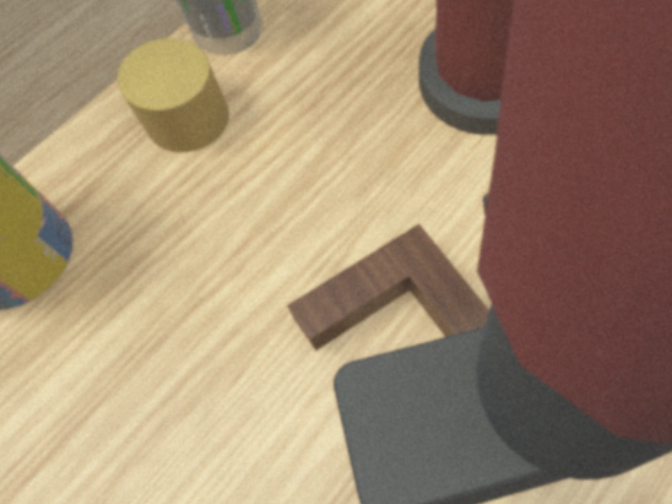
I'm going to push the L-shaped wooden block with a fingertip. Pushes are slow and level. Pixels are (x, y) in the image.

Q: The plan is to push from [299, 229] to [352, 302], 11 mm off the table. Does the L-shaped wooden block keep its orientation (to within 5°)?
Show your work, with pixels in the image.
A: In the image, it goes mostly down.
The center of mass is at [412, 302].
The push's line passes left of the center of mass.
Pushing down, left of the center of mass, turns it counterclockwise.
Answer: No.
